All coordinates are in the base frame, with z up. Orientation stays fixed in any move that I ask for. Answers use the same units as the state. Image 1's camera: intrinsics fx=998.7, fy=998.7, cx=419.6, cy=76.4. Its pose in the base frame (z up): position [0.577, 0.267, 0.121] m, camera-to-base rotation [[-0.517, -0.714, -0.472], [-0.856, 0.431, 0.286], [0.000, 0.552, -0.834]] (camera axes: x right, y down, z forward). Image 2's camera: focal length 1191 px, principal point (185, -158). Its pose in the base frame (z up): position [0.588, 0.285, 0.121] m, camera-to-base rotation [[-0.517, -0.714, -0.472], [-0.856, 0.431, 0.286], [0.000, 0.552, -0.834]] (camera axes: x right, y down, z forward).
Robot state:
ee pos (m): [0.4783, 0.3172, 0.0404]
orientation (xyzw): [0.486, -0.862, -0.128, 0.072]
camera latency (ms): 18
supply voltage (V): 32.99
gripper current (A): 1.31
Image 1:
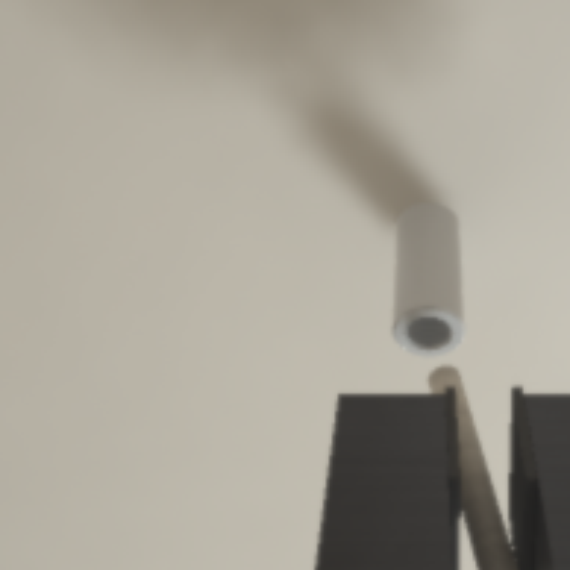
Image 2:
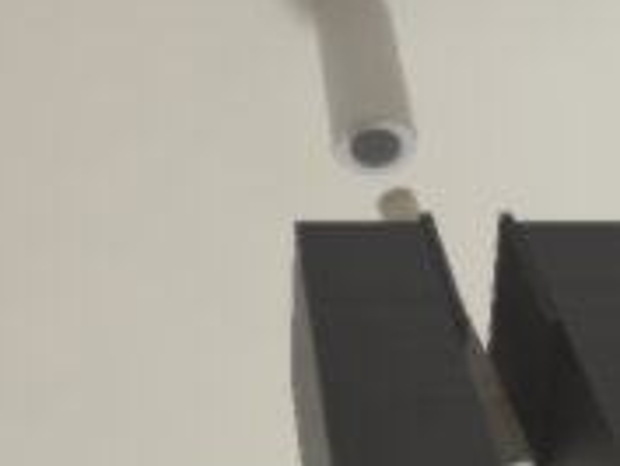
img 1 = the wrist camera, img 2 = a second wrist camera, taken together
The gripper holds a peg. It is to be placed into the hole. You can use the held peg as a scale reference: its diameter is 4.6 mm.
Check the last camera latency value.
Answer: 18 ms
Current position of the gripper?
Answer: [0.4783, 0.3172, 0.0404]
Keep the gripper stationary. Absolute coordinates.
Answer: [0.4783, 0.3172, 0.0404]
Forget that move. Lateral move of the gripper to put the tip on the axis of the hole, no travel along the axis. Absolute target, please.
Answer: [0.4826, 0.3169, 0.0404]
